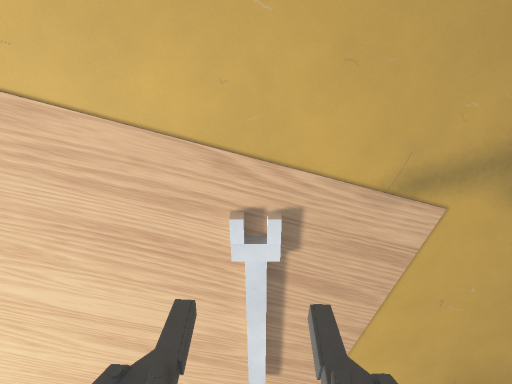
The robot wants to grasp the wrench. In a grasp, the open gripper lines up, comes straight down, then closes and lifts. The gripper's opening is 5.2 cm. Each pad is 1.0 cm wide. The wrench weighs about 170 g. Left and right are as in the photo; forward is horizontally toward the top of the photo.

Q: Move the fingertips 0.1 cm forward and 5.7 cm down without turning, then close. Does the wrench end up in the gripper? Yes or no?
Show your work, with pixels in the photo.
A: Open fingertips: (213, 231) and (297, 234)
Their height above the table: 0.5 cm
Way in: clear.
The fingers overlap it by 0.3 cm from their tips.
Width at the pads: 3.0 cm
Once gripped, the pads press on it head-on.
Weight: about 170 g
Center of mass: (256, 304), 6.4 cm horizontally from the middle of where it's gripped
The pads can hold that.
Answer: Yes
